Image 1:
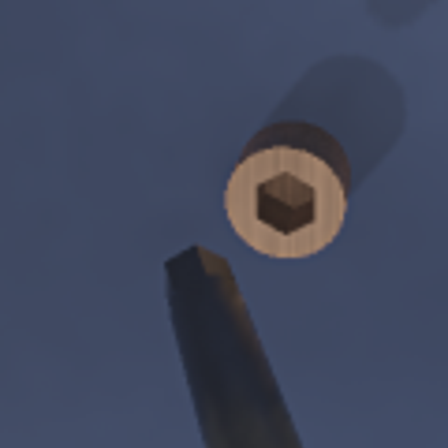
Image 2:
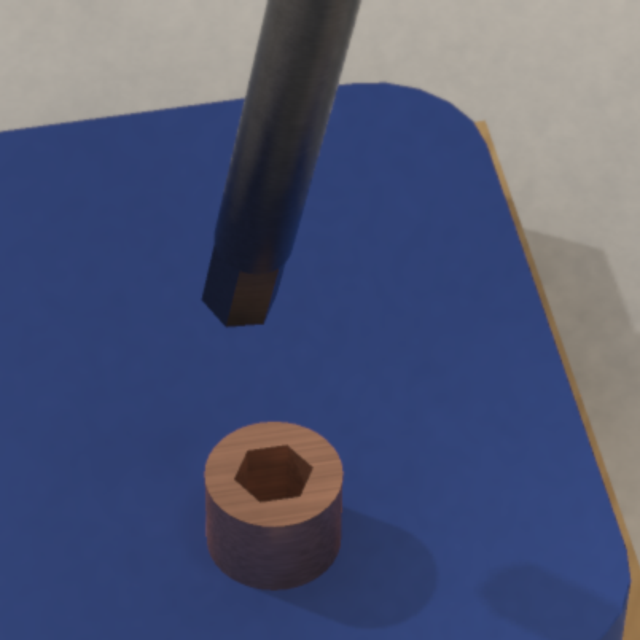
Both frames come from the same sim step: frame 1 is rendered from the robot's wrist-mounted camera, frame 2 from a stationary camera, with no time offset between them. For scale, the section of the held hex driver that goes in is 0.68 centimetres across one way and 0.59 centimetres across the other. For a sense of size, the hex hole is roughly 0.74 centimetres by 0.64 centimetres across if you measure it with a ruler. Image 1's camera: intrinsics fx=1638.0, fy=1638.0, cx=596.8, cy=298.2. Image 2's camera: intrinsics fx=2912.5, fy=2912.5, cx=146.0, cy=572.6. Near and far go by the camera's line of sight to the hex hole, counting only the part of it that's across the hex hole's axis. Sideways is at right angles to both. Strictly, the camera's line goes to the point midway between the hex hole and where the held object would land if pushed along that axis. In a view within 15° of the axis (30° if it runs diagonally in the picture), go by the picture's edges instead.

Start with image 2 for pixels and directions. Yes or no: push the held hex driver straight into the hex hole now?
No. Swing the held hex driver's tail end 8° left and 14° farther from the camera, pivoting on its leading end. Shift the held hex driver 3.0 mm right and 6.5 mm closer to the camera. Then slide it straight in.
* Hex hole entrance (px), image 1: (285, 203)
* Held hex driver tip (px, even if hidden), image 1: (196, 275)
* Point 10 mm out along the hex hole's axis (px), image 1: (274, 238)
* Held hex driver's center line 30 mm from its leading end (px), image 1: (233, 388)
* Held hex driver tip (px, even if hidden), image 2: (238, 299)
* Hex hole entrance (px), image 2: (273, 473)
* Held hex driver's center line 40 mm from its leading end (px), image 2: (306, 32)
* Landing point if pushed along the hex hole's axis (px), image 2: (240, 420)
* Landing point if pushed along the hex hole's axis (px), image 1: (220, 216)
